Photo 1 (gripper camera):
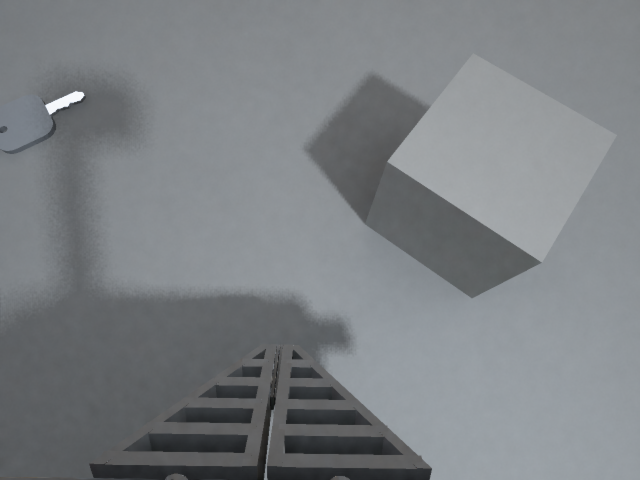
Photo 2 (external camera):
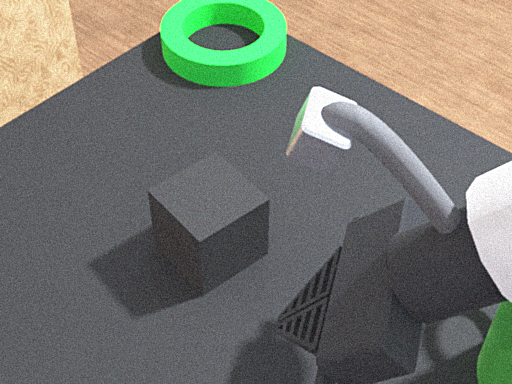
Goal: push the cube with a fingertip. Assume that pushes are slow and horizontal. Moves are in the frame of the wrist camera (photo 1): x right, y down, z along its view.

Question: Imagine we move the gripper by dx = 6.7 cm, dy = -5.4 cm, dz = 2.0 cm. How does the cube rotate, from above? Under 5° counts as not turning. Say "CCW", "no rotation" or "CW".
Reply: no rotation

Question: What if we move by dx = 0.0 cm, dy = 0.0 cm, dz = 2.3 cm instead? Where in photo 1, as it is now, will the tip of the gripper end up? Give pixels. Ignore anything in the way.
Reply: (286, 334)

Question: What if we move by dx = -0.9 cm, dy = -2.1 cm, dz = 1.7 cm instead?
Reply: (260, 282)
